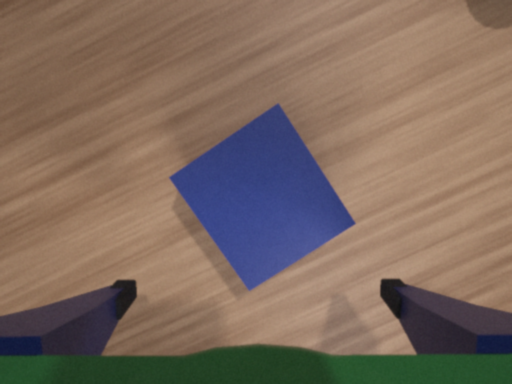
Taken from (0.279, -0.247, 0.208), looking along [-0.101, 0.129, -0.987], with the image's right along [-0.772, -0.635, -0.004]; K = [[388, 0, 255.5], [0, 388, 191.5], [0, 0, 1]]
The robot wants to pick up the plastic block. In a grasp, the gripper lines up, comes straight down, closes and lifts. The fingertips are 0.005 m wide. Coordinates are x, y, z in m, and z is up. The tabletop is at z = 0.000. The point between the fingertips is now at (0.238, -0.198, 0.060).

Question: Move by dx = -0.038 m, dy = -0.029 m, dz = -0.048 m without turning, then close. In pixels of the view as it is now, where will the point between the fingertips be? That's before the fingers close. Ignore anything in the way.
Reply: (348, 253)

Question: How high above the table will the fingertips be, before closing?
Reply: 0.012 m

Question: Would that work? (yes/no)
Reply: no

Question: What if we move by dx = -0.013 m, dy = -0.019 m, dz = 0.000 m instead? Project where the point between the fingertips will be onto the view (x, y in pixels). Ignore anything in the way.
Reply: (312, 272)
